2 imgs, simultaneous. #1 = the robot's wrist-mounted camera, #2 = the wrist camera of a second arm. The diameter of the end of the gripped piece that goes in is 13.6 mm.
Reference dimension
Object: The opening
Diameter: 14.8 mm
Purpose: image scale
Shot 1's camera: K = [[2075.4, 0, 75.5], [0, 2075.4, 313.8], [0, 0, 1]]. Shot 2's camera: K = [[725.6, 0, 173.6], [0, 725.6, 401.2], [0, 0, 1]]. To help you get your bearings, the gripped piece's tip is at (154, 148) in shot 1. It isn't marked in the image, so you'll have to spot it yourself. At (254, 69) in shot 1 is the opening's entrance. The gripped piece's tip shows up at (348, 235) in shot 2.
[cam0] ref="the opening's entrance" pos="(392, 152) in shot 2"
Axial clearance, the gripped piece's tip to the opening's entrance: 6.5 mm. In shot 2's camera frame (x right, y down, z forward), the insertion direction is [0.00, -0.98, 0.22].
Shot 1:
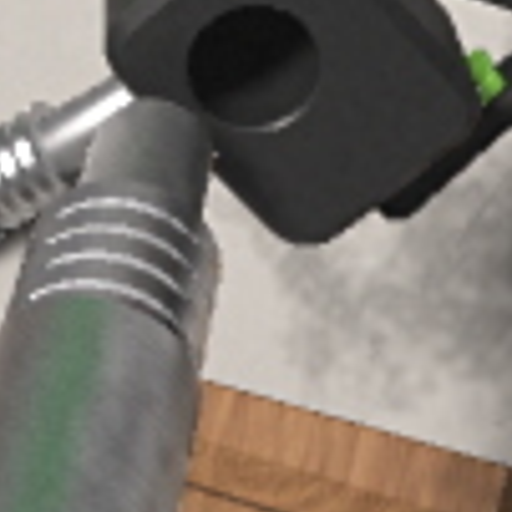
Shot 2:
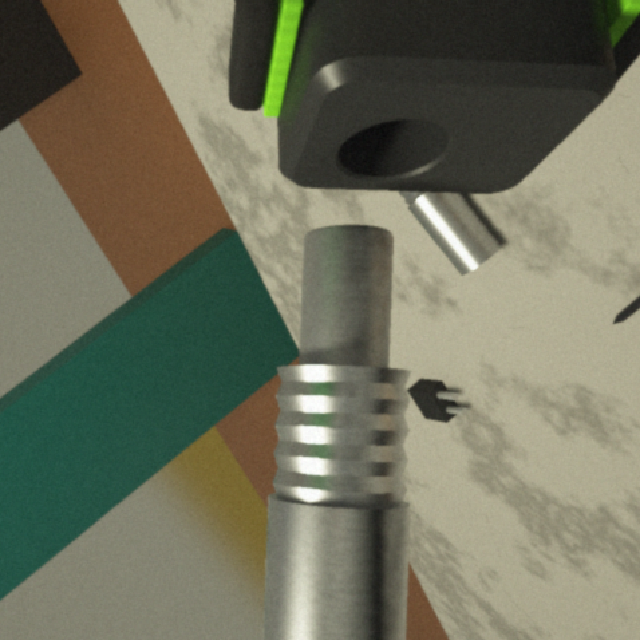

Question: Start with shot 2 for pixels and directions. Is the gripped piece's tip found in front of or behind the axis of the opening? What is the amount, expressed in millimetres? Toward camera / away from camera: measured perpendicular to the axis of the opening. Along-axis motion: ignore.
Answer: Behind, 11.0 mm

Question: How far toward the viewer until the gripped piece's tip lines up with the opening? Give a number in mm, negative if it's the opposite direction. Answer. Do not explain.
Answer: 11.0

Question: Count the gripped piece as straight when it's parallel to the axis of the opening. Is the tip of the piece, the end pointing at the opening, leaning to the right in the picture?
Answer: Yes

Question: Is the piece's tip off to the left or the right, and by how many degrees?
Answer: The right, 5.4°

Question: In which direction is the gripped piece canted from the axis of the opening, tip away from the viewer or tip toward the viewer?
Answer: Toward

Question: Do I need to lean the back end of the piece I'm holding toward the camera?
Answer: Yes.

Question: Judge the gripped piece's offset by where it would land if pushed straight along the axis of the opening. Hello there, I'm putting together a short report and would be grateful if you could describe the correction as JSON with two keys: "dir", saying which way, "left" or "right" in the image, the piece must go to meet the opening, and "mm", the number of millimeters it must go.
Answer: {"dir": "right", "mm": 7.0}

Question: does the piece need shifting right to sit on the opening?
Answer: yes
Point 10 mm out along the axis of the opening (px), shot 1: (260, 108)
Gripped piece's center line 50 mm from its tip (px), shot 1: (75, 447)
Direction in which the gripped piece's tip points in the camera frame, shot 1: [0.17, -0.62, 0.77]
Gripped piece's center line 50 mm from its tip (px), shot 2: (335, 557)
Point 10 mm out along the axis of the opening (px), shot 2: (397, 218)
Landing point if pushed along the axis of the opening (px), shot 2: (346, 196)
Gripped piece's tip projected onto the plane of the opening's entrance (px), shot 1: (152, 122)

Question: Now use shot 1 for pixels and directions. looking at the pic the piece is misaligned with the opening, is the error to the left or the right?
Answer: to the left

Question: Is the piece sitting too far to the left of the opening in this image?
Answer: Yes
